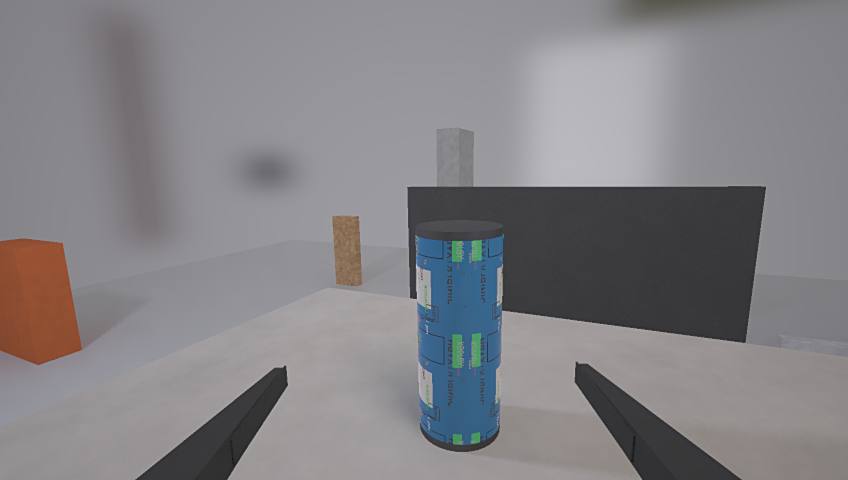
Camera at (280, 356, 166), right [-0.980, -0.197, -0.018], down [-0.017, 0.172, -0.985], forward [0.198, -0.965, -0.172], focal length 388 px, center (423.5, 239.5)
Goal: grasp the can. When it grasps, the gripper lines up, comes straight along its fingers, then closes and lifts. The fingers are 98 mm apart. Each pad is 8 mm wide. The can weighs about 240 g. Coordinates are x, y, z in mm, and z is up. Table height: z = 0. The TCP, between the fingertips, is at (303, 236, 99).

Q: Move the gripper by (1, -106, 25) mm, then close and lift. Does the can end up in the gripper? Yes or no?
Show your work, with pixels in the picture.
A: Open fingertips: (377, 245) and (543, 242)
Their height above the table: 124 mm
Way in: clear.
The fingers overlap it by 18 mm from their tips.
Width at the pads: 49 mm
Once gripped, the pads press on it about 15° from head-on.
Weight: about 240 g
Center of mass: (459, 329)
The pads can hold that.
Answer: Yes
